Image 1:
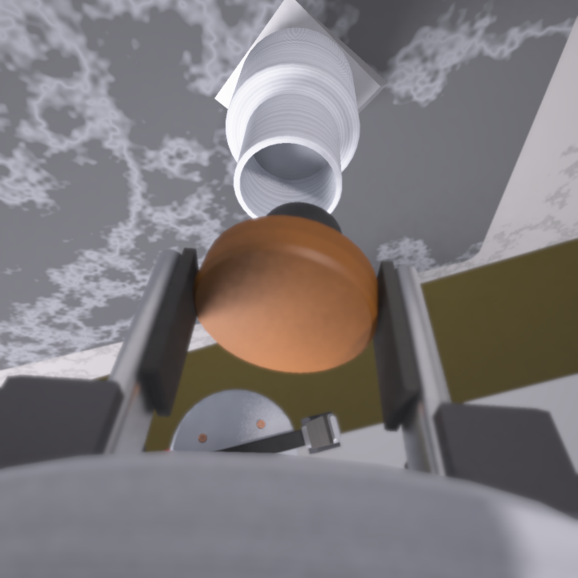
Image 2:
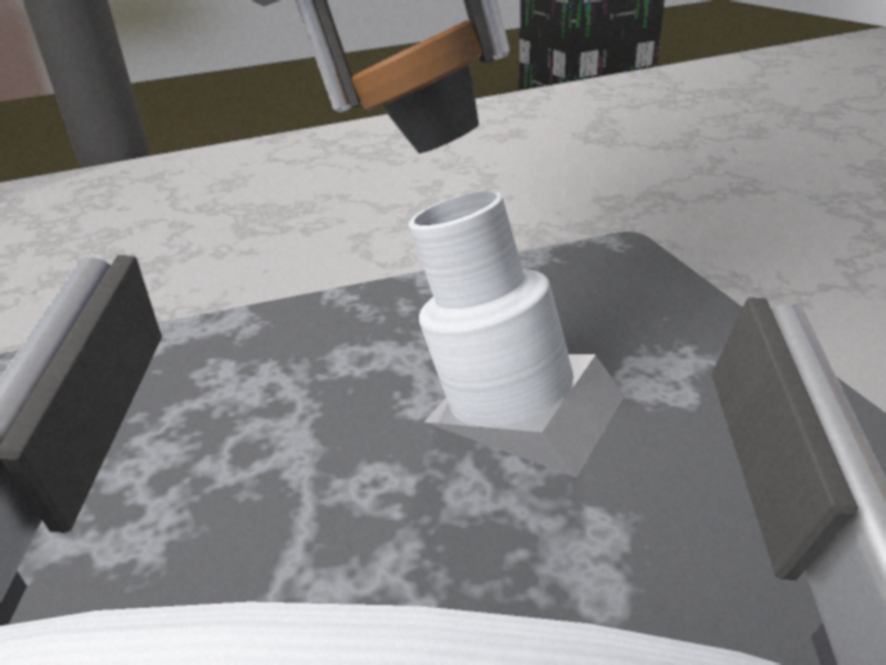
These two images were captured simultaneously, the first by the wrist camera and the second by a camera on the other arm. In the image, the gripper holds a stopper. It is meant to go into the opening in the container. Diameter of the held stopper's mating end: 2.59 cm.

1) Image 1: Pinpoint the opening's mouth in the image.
(287, 188)
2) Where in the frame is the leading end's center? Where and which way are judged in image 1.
(301, 237)
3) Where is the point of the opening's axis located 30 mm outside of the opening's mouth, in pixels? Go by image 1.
(281, 264)
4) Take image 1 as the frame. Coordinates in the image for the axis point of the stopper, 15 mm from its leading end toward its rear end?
(290, 280)
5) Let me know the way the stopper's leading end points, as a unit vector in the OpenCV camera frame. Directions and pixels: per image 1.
[0.16, -0.69, 0.70]
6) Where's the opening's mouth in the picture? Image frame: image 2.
(454, 208)
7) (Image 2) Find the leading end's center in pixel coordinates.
(448, 138)
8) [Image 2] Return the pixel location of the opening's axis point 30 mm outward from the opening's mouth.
(424, 108)
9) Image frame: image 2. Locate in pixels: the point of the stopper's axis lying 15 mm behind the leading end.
(426, 88)
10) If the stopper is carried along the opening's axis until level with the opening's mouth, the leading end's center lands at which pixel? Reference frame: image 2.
(468, 204)
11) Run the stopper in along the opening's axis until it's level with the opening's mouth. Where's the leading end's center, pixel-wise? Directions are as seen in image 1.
(303, 189)
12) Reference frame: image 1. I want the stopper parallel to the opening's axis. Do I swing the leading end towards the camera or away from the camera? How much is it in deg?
1 degree towards
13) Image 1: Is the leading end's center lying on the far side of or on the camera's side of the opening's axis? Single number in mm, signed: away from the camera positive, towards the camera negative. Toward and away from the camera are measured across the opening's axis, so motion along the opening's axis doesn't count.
0.1
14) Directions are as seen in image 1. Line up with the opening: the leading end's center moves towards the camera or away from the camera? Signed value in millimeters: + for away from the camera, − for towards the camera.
-0.1
